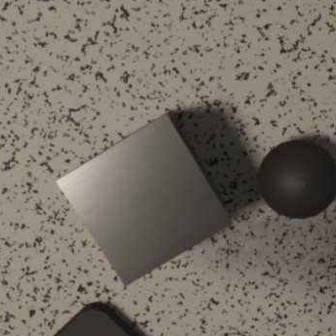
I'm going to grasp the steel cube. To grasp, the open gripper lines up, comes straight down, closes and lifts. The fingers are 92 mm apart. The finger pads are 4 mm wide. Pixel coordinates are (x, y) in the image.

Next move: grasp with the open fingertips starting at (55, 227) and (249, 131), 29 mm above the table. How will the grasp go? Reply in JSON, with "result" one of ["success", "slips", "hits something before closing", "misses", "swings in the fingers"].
{"result": "success"}
